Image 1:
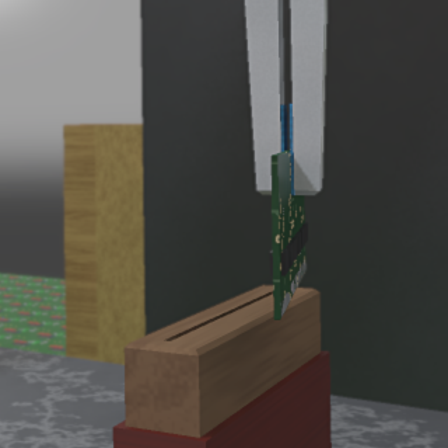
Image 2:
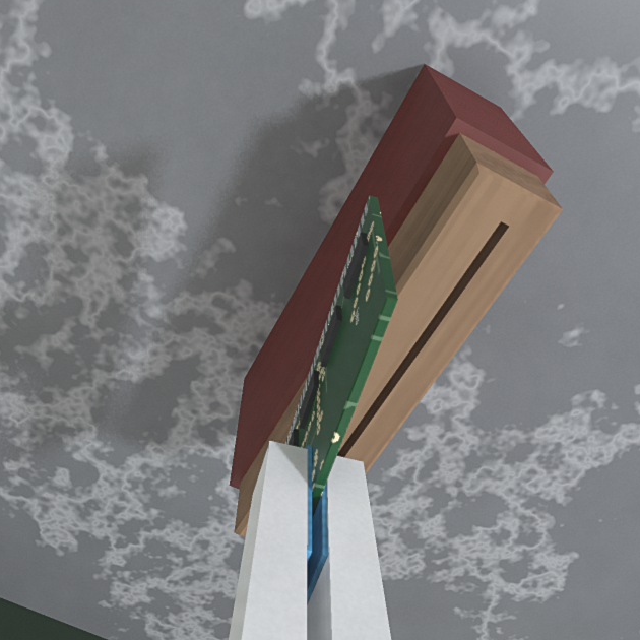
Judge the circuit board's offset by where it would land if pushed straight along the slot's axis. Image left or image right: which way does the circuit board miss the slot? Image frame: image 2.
Image left
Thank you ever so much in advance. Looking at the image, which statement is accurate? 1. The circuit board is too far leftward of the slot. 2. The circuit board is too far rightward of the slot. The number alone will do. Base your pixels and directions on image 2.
1
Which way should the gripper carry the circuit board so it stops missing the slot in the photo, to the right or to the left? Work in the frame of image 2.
It should carry it to the right.
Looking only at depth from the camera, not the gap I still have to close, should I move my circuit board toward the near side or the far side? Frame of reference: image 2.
Toward the far side.
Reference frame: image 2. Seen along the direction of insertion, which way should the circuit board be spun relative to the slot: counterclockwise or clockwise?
It should be spun clockwise.
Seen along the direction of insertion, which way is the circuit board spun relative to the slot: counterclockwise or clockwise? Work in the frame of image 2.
It's spun counterclockwise.
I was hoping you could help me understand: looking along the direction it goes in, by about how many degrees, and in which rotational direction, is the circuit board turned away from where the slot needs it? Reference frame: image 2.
12° counterclockwise
